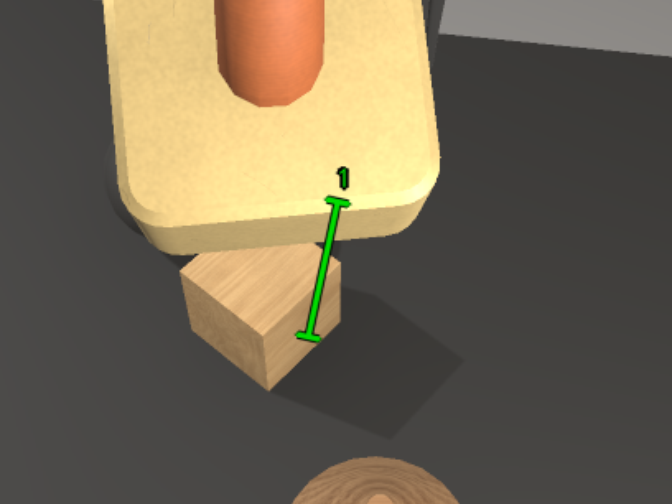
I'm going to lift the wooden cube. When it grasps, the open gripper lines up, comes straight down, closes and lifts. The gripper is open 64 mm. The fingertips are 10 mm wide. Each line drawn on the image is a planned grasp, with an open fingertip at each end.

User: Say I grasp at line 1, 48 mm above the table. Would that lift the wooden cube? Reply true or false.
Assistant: false
